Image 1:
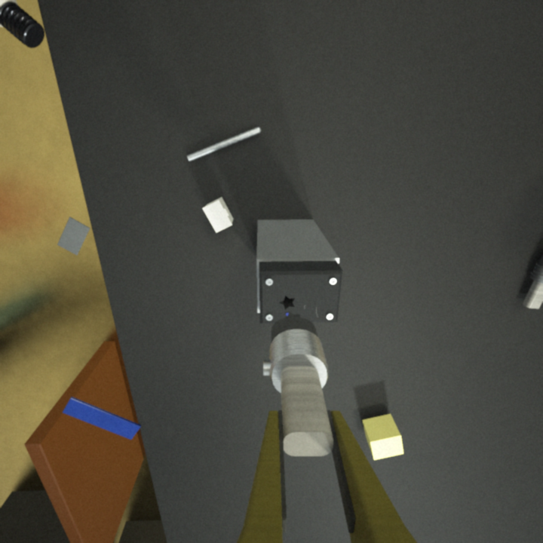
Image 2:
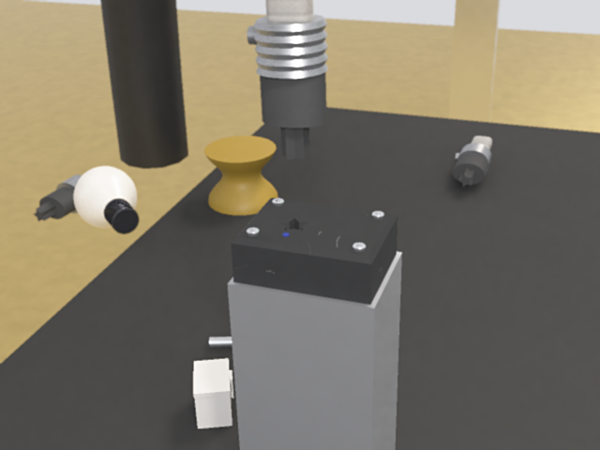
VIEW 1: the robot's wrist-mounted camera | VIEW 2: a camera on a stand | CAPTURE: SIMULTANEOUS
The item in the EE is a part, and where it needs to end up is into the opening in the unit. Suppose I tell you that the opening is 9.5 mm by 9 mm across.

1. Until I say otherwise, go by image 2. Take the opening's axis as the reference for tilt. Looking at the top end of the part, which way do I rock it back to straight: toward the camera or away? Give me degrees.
Toward the camera, 4°

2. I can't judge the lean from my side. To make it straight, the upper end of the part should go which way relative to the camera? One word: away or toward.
toward

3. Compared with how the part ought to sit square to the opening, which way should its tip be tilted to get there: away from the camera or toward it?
Away from the camera

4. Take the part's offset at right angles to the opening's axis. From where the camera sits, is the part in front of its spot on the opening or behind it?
behind

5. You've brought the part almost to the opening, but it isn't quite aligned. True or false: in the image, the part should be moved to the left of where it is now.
True
